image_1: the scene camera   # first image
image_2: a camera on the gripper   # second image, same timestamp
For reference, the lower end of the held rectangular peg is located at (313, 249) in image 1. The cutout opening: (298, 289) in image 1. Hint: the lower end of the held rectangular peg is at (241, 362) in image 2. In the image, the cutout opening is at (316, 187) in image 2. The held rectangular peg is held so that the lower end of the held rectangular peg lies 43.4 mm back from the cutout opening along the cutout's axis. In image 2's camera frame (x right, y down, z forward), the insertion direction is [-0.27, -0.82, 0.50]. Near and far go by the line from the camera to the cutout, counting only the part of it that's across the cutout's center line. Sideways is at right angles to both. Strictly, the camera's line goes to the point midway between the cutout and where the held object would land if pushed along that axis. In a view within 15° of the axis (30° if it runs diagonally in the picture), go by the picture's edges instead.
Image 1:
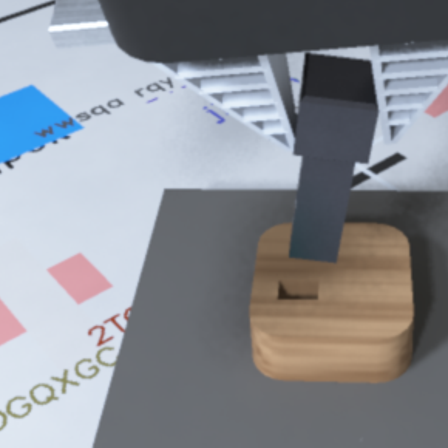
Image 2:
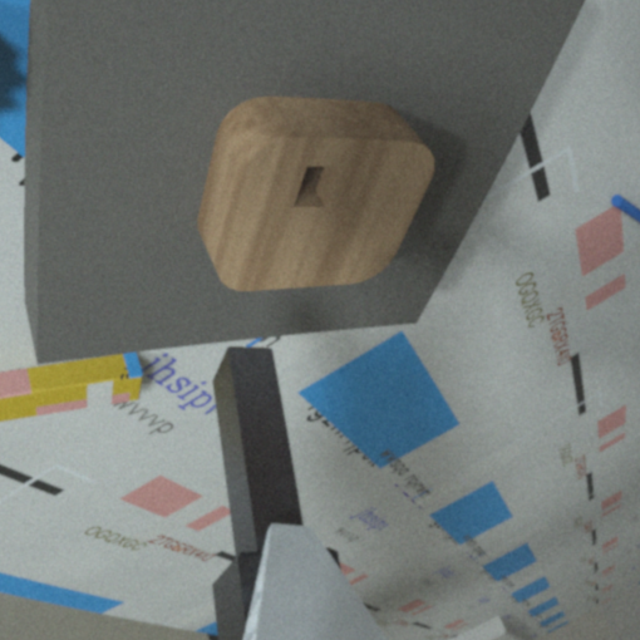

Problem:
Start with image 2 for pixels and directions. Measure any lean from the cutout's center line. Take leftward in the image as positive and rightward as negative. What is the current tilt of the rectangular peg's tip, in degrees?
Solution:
-11.8°
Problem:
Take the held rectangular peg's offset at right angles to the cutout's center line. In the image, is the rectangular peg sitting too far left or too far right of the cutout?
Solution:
Left
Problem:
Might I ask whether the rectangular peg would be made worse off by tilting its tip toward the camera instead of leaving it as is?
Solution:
Yes
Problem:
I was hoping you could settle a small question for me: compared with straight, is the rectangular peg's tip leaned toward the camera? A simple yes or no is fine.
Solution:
Yes
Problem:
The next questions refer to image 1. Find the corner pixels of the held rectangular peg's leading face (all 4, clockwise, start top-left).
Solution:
(293, 236), (334, 241), (333, 262), (291, 257)
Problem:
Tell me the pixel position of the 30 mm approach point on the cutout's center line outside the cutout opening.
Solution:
(295, 210)
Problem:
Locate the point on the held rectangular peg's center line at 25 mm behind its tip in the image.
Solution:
(324, 179)
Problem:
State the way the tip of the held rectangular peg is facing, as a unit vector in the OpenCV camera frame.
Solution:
[-0.09, 0.77, 0.64]
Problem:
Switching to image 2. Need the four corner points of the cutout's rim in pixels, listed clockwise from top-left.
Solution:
(306, 166), (340, 166), (325, 206), (293, 207)
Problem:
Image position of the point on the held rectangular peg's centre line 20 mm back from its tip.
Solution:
(256, 460)
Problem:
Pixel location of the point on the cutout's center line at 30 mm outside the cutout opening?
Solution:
(371, 276)
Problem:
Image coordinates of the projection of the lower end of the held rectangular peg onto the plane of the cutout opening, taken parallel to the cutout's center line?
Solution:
(178, 214)
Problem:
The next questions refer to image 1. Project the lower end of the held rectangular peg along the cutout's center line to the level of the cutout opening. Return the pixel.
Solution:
(317, 372)
